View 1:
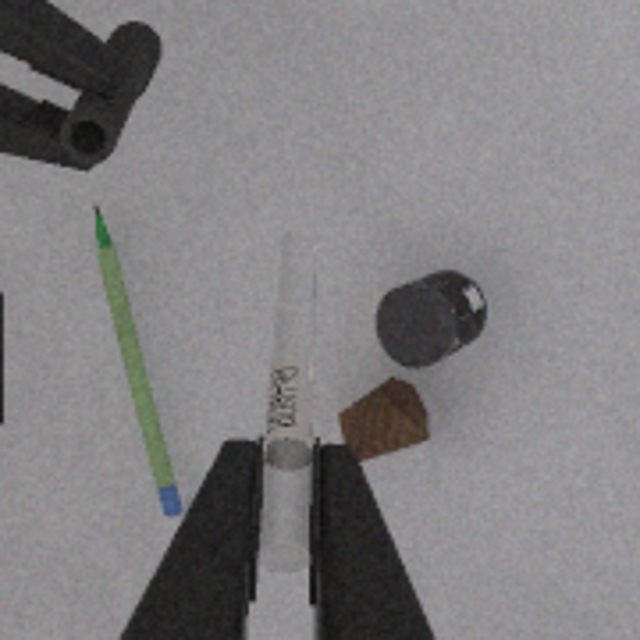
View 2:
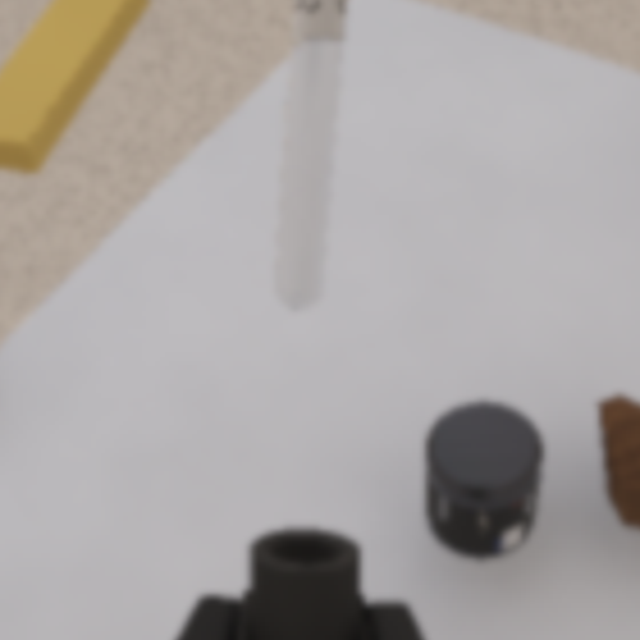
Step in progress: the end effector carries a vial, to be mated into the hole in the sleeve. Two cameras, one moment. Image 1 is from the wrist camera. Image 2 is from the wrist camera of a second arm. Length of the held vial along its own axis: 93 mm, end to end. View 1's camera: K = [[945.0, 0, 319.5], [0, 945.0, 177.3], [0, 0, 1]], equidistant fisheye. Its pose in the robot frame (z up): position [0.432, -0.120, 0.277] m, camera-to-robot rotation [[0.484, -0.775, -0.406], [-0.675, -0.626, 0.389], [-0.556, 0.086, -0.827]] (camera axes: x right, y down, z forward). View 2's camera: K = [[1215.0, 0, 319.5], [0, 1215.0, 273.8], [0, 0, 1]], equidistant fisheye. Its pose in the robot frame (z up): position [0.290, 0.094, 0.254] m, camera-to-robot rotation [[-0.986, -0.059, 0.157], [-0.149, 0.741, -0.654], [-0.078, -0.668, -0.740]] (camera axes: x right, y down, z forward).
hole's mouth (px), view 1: (86,139)
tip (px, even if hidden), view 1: (297,237)
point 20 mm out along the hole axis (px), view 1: (68,175)
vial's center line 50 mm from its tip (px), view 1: (291,380)
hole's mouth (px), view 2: (305,547)
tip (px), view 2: (296,310)
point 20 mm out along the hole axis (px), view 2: (310,401)
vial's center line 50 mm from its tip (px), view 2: (319,18)
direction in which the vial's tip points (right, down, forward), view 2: [-0.08, 0.99, 0.14]
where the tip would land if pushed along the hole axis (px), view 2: (293,426)
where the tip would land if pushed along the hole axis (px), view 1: (299,195)

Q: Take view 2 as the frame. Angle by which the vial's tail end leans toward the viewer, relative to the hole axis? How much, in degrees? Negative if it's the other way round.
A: -1

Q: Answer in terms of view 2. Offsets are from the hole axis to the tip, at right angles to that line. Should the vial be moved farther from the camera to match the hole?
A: No

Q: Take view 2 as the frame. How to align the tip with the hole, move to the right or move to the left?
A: right

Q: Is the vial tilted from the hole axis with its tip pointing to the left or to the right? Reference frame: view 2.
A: left

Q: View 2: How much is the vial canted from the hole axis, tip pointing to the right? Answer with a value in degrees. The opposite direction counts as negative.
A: -3

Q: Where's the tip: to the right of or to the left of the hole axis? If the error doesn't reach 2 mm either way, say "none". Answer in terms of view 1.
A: right

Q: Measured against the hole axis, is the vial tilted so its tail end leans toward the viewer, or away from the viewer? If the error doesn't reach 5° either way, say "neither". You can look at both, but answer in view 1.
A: neither

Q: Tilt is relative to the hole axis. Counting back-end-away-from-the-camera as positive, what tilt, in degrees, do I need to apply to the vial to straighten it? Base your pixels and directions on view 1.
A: -3 degrees
